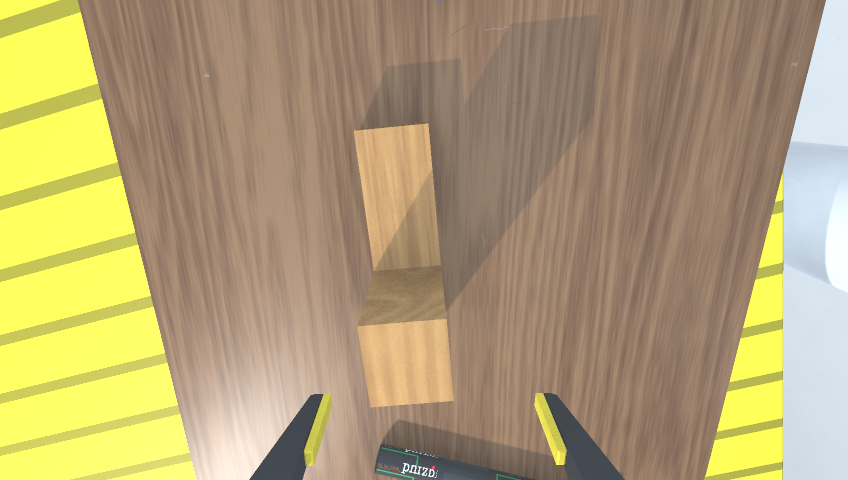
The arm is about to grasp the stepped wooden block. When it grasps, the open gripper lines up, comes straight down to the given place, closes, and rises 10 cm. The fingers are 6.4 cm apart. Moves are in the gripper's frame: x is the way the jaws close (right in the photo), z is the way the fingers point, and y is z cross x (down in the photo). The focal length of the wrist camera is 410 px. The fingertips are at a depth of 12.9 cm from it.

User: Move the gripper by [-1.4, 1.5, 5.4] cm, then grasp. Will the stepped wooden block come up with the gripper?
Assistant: Yes.

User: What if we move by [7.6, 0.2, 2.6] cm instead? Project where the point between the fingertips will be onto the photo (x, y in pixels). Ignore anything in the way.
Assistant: [632, 357]

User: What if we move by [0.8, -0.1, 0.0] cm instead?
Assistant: [457, 395]

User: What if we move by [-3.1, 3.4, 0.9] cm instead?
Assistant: [345, 460]
